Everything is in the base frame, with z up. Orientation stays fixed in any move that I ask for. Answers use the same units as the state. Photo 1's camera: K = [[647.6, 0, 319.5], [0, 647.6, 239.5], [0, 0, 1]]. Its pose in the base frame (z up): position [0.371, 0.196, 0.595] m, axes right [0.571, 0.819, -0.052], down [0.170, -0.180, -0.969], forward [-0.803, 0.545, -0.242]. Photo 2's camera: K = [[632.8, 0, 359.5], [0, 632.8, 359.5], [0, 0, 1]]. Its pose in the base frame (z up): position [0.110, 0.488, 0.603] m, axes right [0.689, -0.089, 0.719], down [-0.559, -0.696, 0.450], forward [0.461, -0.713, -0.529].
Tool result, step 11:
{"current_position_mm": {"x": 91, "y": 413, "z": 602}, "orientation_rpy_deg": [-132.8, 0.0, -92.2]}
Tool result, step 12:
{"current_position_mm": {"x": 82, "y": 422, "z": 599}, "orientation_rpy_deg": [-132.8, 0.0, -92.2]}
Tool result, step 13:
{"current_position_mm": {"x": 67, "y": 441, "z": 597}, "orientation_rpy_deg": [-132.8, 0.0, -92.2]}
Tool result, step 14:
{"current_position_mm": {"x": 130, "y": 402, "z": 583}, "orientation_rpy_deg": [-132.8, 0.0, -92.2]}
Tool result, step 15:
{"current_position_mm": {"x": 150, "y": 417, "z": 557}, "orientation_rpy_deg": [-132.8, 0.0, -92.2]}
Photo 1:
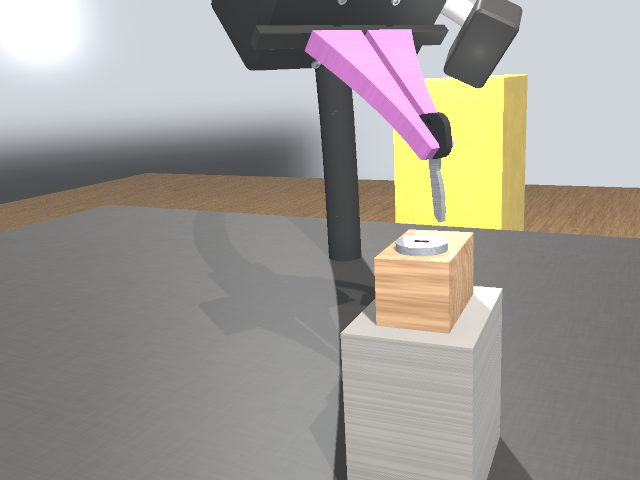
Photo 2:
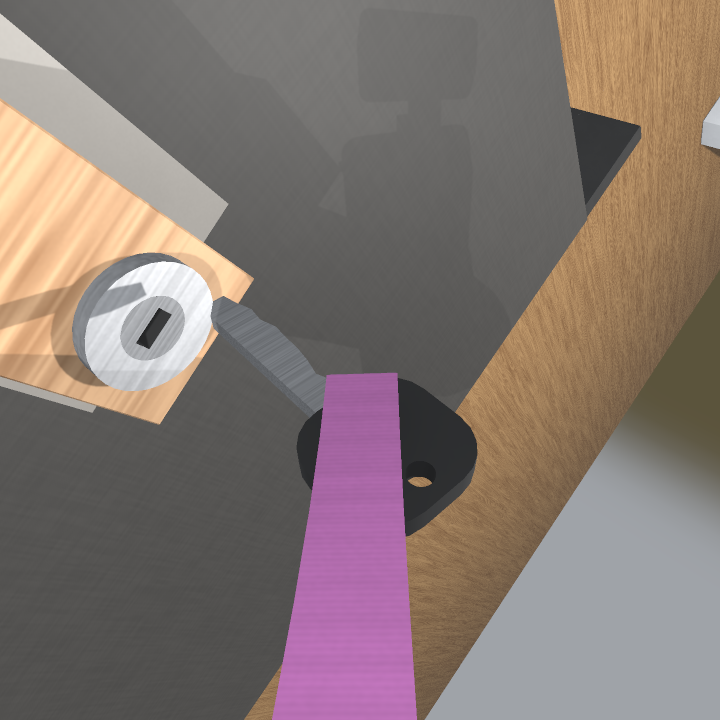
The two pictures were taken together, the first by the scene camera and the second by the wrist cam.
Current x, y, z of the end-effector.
{"x": 150, "y": 417, "z": 557}

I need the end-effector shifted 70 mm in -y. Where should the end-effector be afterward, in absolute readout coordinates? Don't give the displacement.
{"x": 150, "y": 347, "z": 557}
